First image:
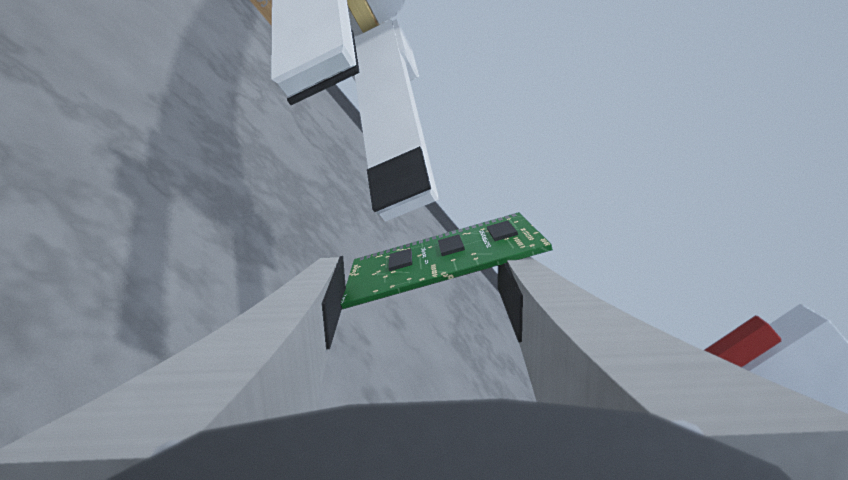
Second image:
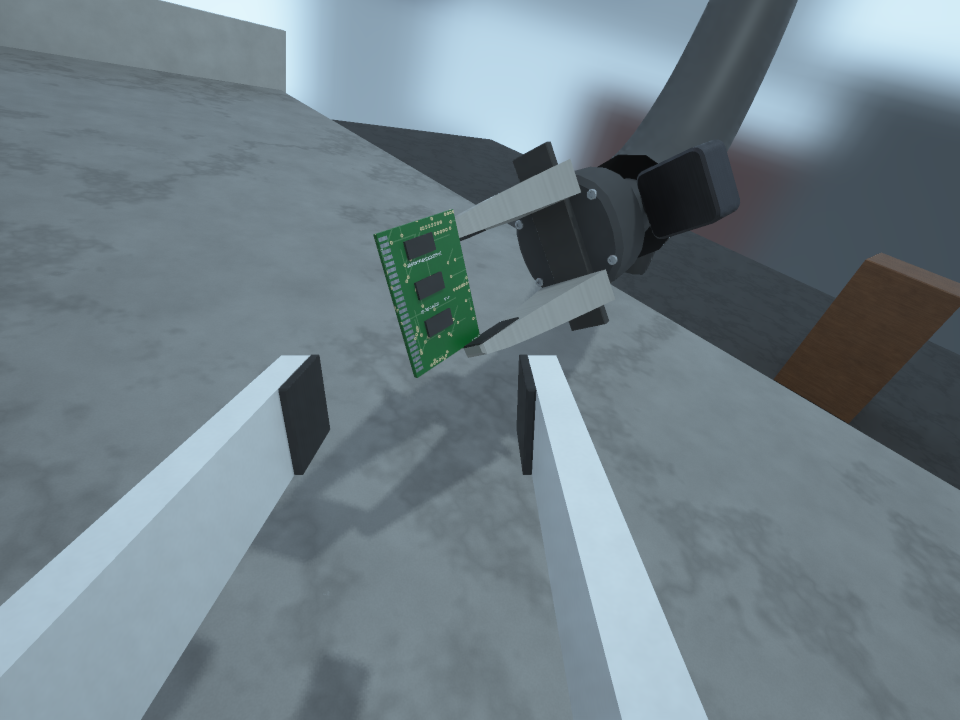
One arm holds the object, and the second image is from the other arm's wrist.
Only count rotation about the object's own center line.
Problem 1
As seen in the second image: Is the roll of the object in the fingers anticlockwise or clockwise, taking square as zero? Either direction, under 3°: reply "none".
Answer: clockwise
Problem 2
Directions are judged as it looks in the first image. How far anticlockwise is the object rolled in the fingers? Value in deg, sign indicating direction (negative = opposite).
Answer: 14
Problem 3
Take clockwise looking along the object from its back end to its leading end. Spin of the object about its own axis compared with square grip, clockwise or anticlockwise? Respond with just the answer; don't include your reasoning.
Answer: anticlockwise
